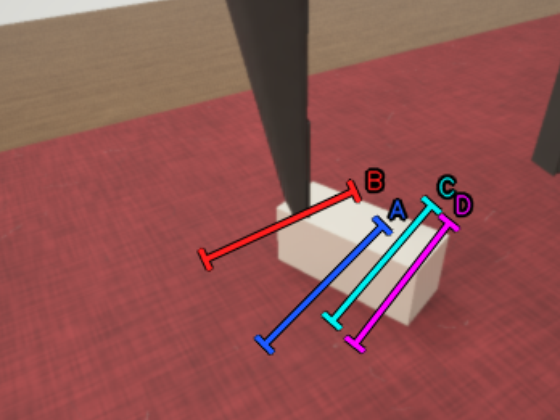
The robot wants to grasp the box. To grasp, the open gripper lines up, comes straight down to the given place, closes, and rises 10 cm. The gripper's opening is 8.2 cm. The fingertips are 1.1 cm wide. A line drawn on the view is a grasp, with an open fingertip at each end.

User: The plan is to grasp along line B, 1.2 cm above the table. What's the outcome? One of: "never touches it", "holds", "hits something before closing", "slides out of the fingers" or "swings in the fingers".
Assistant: slides out of the fingers
